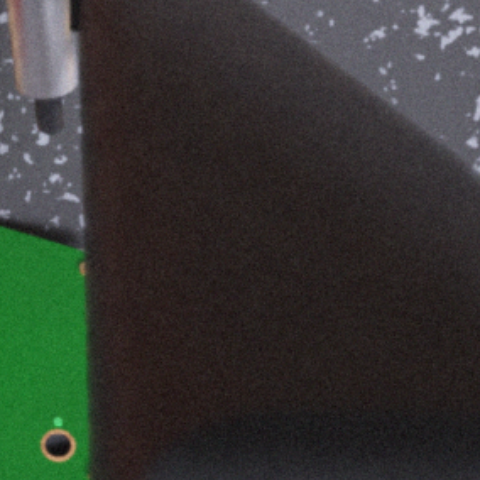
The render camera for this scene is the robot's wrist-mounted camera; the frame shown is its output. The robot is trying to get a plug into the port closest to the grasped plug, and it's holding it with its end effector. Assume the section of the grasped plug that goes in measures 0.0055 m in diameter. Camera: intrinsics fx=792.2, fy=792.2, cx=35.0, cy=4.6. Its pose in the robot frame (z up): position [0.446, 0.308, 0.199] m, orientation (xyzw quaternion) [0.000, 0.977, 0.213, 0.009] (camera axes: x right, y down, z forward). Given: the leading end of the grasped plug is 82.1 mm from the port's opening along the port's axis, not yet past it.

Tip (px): [50, 129]
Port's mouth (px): [58, 445]
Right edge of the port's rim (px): [71, 445]
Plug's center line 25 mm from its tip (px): [40, 17]
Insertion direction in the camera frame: [0.00, 0.91, 0.42]
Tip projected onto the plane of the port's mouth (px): [49, 415]

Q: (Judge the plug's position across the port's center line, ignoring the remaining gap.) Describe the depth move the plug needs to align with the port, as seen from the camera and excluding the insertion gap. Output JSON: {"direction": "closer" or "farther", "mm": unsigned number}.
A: {"direction": "closer", "mm": 7.9}

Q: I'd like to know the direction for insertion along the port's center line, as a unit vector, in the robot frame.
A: [0.00, 1.00, 0.00]

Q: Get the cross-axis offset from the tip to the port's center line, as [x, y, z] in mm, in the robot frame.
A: [-2.1, 0.0, 7.9]

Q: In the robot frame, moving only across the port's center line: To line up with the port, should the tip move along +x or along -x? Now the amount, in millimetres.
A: -x, 2.1 mm

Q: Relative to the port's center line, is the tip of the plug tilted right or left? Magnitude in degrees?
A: Right, 4.5 degrees

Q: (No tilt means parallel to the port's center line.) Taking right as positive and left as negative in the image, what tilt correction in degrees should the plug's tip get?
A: -4.5°
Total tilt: 4.6 degrees
